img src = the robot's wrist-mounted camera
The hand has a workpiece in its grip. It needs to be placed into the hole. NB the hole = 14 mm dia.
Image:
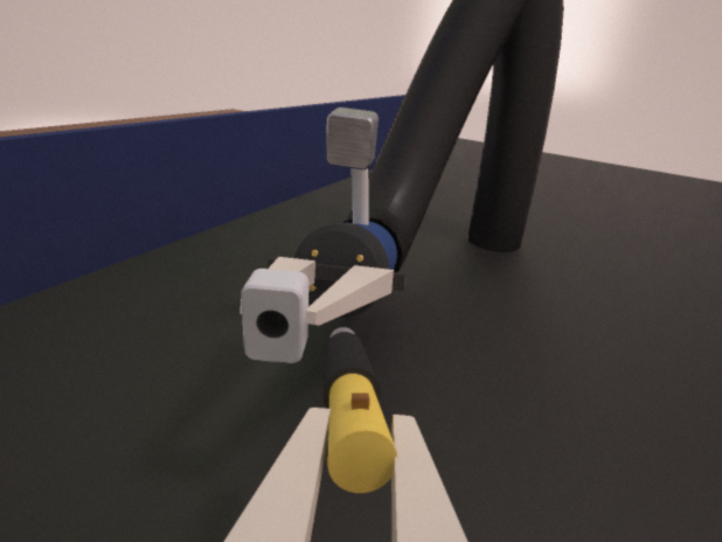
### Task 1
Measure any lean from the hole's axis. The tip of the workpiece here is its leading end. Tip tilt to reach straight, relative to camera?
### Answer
14.9° toward the camera.
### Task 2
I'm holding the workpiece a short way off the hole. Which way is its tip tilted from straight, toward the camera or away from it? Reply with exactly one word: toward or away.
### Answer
away
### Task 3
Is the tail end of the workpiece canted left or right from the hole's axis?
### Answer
Right
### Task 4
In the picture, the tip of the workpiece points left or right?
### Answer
left
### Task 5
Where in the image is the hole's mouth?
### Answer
(272, 324)
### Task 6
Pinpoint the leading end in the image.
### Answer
(342, 338)
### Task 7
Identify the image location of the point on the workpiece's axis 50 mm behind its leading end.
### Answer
(351, 390)
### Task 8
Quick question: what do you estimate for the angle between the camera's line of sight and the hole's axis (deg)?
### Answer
35.3 degrees
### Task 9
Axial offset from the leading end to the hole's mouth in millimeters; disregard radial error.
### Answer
2.1 mm
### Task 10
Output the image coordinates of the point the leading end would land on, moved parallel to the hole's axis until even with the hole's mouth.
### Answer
(342, 336)
